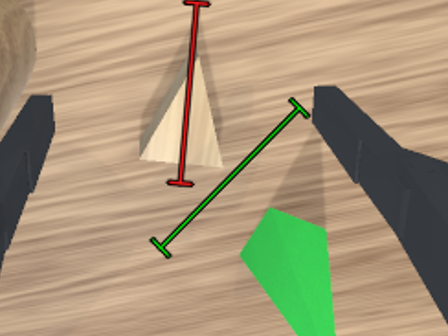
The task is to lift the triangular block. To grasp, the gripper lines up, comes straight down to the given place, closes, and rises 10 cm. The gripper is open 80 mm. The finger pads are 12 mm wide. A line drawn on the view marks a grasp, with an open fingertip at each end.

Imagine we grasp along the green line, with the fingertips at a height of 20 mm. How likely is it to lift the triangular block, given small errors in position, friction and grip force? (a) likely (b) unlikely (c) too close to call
b
